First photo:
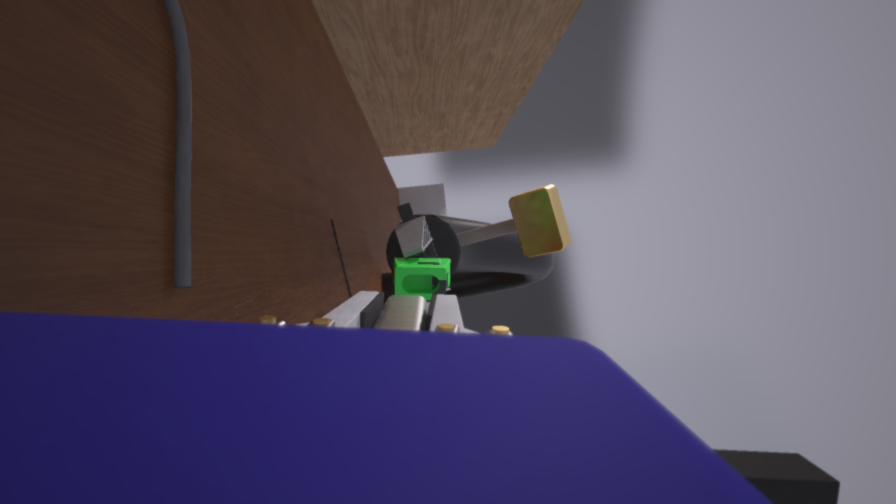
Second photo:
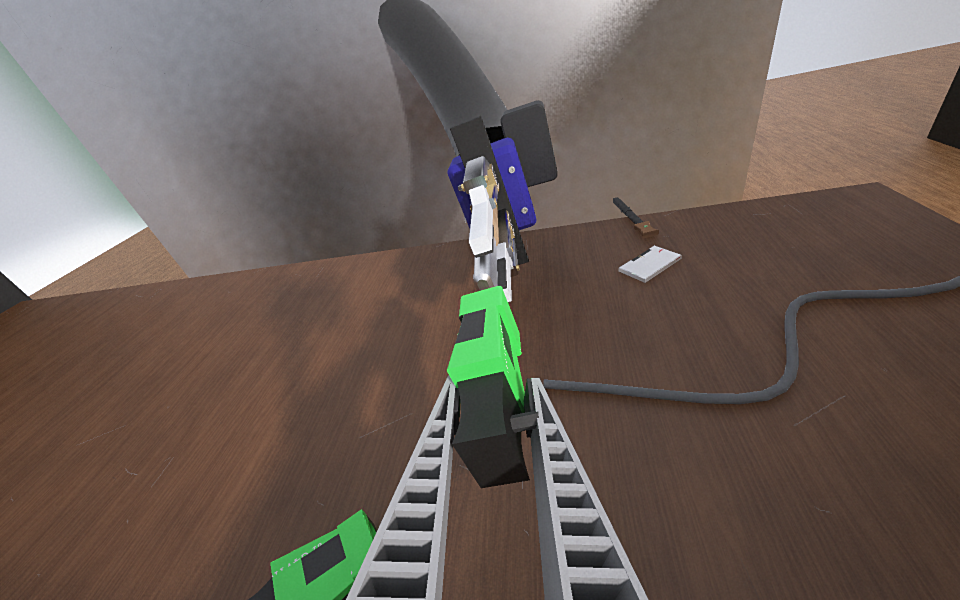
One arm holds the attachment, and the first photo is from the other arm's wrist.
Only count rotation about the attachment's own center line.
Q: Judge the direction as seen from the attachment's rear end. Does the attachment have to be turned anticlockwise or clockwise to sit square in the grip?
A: clockwise
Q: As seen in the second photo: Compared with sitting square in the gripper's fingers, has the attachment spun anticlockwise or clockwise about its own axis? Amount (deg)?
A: anticlockwise, 20.9°
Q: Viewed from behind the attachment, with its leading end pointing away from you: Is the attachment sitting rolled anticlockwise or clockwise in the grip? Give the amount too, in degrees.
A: anticlockwise, 20.9°
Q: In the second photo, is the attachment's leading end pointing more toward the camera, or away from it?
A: away
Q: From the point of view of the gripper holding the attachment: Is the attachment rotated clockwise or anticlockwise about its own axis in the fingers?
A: anticlockwise
